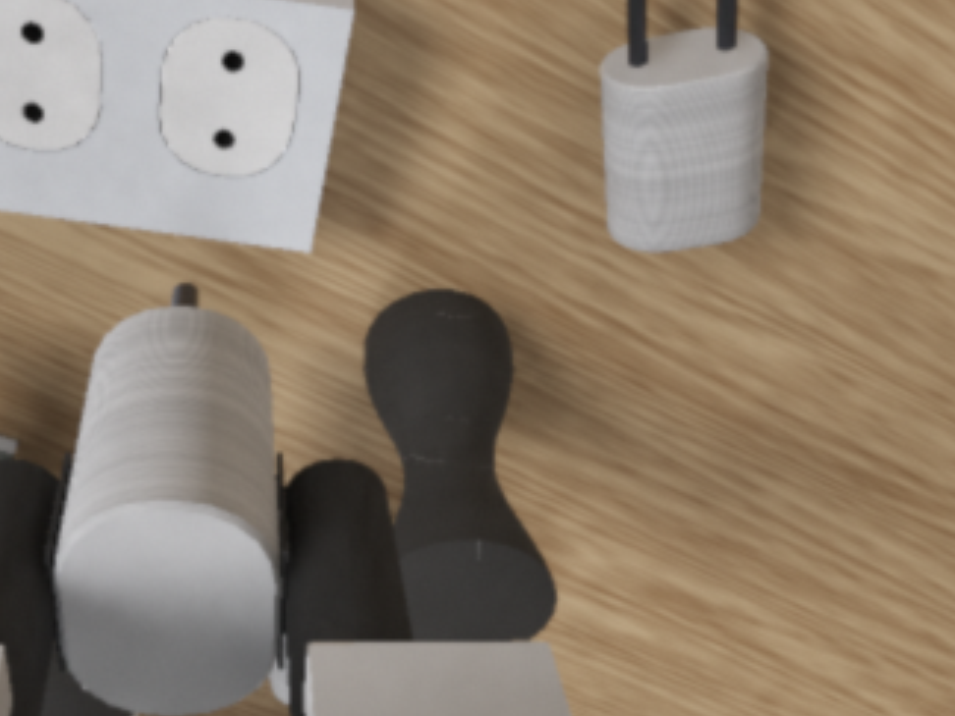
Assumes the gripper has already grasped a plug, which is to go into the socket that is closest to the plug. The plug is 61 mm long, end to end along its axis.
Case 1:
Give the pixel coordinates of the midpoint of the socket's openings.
(228, 101)
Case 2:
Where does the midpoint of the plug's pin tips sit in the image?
(187, 343)
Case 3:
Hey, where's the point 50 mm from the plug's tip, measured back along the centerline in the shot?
(173, 554)
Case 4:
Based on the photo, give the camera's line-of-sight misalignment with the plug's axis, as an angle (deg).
32°
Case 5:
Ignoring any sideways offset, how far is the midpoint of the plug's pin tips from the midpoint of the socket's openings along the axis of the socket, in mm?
88.6 mm
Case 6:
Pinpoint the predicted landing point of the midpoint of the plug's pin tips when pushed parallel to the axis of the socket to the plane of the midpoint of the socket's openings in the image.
(229, 100)
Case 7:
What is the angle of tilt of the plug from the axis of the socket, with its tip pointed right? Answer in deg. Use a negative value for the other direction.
-3
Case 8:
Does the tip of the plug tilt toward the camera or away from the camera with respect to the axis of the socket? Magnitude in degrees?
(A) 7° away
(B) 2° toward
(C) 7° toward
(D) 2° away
A
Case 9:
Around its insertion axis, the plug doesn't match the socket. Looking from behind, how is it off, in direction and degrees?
Counter-clockwise by 6°
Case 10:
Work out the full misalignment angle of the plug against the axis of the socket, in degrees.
7°
